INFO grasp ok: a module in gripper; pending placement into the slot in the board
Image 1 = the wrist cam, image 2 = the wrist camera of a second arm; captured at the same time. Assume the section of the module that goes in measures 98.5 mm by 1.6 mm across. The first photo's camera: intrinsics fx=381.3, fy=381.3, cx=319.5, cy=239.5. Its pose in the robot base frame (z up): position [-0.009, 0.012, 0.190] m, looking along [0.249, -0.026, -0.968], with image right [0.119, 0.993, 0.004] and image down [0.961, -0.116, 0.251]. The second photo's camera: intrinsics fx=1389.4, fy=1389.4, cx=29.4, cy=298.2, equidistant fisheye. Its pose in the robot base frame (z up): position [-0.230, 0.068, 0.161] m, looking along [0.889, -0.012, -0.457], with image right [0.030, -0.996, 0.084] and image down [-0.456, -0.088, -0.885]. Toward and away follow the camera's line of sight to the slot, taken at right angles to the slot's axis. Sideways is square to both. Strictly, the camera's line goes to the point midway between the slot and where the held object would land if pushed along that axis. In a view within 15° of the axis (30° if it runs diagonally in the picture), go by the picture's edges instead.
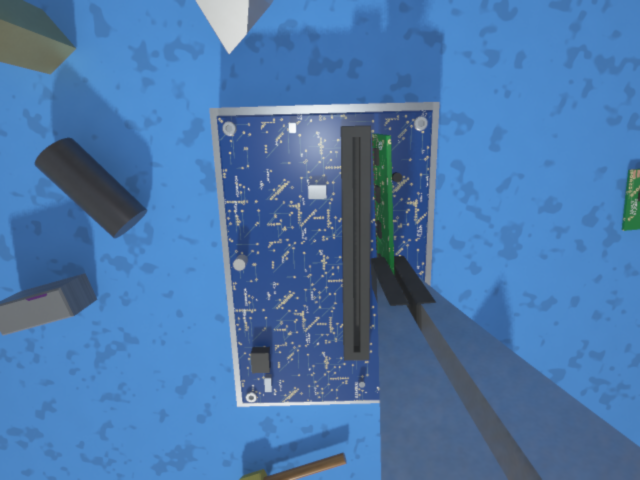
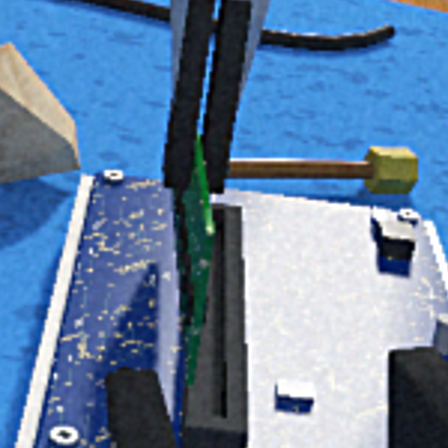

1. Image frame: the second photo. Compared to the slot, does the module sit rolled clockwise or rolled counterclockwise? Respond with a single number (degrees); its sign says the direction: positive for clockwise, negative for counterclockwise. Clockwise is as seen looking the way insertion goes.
-3
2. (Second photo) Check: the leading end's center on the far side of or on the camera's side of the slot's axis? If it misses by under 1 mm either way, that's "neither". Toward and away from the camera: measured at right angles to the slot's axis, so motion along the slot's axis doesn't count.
Camera's side
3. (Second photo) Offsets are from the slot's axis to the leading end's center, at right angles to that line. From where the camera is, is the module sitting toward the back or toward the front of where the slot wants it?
front
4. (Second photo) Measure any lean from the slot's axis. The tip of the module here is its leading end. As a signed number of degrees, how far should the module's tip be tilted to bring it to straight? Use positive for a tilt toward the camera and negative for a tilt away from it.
-2°
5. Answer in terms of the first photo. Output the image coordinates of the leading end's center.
[378, 250]
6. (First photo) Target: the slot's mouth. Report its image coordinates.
[356, 252]
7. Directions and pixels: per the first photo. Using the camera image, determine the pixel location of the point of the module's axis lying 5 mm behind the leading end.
[380, 254]
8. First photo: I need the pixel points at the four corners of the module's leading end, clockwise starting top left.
[371, 140], [375, 140], [383, 344], [379, 344]
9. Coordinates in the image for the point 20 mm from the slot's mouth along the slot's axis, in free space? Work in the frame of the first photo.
[361, 266]
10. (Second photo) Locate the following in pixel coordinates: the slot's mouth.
[218, 297]
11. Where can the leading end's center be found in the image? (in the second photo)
[181, 278]
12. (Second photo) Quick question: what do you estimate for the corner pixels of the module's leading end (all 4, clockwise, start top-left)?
[171, 202], [177, 202], [193, 380], [184, 379]
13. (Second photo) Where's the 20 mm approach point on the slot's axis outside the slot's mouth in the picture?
[231, 214]
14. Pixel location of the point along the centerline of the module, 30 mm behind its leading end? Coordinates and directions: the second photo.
[197, 147]
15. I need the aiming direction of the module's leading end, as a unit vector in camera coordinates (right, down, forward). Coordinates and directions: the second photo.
[-0.07, 0.90, 0.42]
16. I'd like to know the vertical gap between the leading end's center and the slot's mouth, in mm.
4.4 mm
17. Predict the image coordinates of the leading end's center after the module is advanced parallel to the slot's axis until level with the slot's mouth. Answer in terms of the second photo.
[178, 296]
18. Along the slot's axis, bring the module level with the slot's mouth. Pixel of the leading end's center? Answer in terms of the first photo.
[376, 247]
